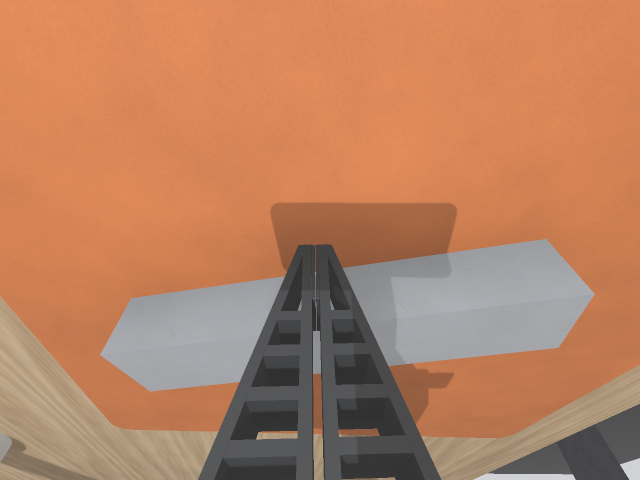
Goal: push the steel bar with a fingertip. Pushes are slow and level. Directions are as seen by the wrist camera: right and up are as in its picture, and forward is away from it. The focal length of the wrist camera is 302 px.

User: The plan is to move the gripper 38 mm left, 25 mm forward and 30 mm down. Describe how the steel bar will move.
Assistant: It slides, and turns counterclockwise by about 10° (seen from above).
